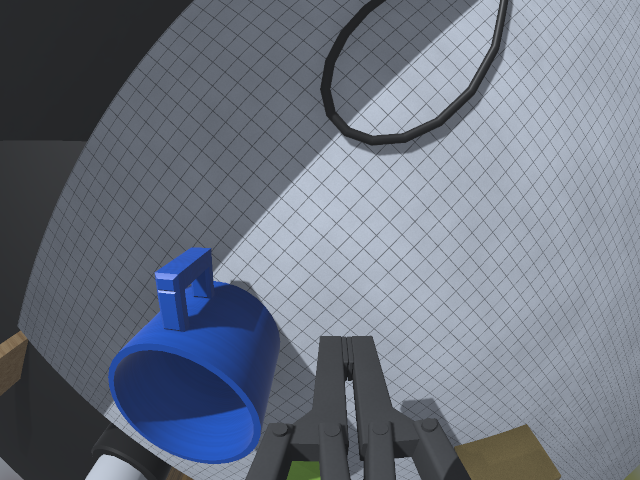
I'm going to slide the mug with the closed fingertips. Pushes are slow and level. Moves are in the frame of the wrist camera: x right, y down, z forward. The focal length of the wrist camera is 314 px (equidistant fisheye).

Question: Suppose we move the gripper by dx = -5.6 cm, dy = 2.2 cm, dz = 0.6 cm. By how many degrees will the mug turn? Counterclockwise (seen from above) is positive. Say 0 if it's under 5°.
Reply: 0

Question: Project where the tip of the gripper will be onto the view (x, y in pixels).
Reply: [224, 381]

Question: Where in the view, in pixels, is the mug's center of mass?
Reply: [205, 355]

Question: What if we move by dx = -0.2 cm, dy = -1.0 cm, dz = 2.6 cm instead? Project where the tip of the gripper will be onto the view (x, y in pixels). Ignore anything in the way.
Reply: [337, 310]

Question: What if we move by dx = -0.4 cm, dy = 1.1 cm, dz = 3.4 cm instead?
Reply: [332, 344]
